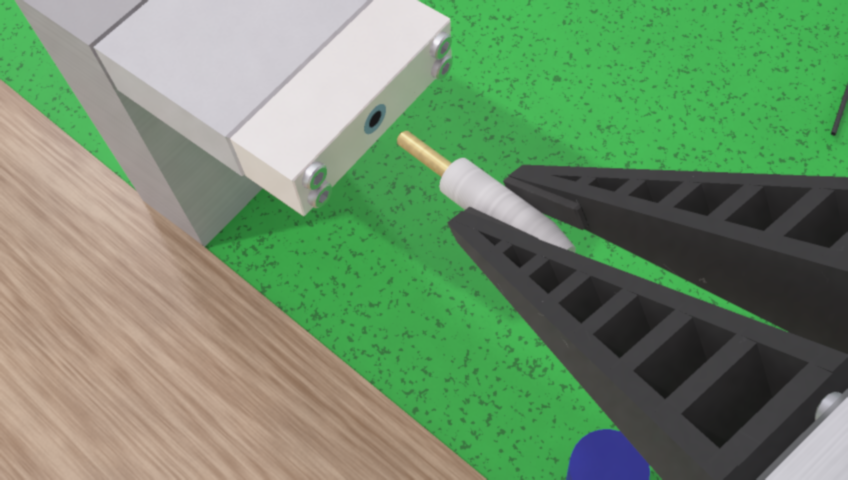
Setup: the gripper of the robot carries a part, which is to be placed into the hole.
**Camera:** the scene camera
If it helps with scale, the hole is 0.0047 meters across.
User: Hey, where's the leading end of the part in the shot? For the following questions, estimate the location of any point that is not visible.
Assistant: (401, 136)

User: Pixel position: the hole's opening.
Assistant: (375, 119)

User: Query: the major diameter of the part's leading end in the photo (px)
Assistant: 12 px

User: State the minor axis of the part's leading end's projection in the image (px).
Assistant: 6 px

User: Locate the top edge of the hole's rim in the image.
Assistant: (380, 110)

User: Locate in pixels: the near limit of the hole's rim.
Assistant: (371, 116)

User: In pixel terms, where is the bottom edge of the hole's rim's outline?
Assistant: (370, 127)

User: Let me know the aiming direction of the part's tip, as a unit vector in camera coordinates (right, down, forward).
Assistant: [-0.68, -0.55, 0.48]

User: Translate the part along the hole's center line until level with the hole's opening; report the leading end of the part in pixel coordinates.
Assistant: (375, 120)

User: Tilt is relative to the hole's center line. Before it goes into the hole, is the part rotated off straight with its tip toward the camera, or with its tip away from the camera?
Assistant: It's rotated with its tip away from the camera.

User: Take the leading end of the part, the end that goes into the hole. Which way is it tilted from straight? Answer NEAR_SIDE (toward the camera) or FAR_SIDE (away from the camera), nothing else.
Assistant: FAR_SIDE

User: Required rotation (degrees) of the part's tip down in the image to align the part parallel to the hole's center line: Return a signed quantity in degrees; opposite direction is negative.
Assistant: 4

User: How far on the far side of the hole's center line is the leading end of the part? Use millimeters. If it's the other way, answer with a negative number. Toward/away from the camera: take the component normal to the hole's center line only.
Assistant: 0.5

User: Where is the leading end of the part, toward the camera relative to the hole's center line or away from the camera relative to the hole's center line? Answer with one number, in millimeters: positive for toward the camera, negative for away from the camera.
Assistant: -0.5
